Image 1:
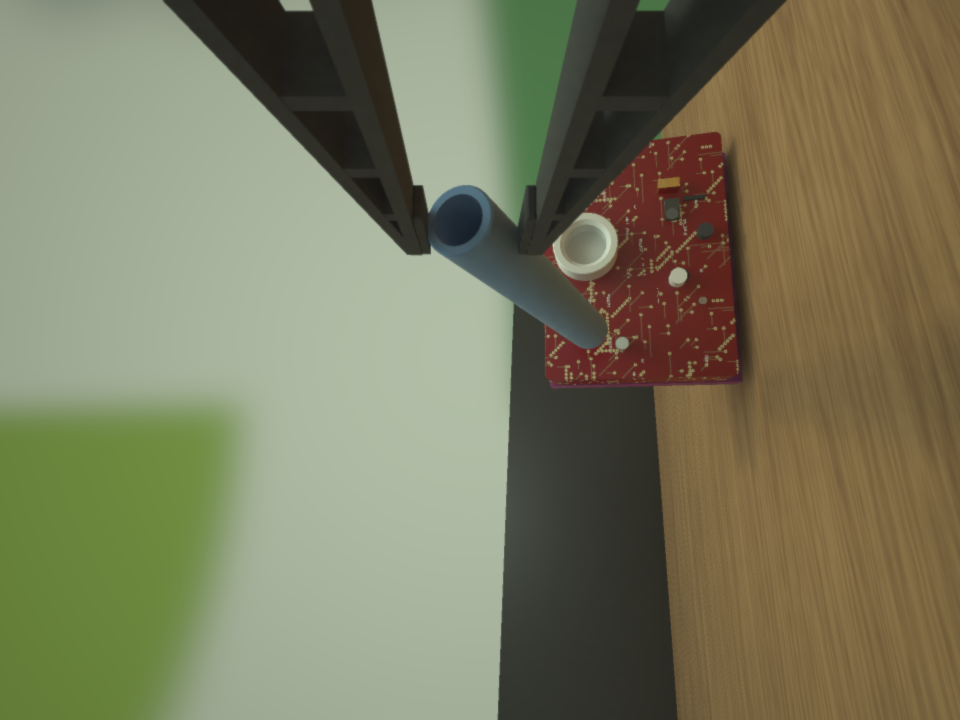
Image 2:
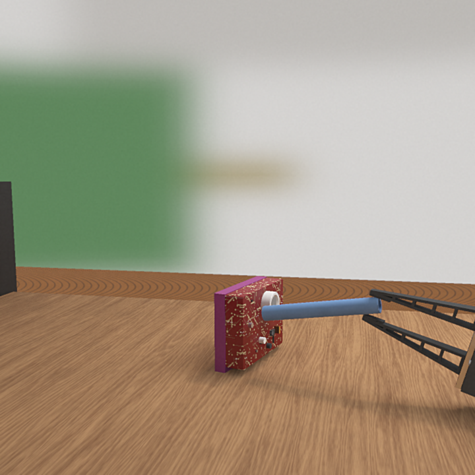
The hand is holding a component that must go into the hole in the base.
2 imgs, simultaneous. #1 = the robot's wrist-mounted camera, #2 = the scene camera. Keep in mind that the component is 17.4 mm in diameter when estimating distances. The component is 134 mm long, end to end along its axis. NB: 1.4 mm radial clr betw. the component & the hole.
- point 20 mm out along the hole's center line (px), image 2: (290, 306)
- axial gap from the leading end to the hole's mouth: 0.6 cm
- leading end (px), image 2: (264, 313)
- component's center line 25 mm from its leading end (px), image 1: (575, 318)
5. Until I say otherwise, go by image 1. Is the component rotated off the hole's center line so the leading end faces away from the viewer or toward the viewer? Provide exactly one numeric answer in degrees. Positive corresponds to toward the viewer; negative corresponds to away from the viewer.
2
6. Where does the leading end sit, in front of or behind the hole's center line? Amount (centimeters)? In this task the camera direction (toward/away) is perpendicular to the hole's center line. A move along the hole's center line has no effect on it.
4.4 cm in front
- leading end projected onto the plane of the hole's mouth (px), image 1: (589, 332)
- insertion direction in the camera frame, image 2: [-0.89, -0.06, 0.45]
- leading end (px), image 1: (588, 330)
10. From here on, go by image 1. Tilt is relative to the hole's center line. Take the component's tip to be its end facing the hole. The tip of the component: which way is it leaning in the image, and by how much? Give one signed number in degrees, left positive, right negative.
-10°
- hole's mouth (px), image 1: (585, 242)
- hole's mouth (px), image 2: (274, 304)
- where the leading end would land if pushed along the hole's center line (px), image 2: (260, 312)
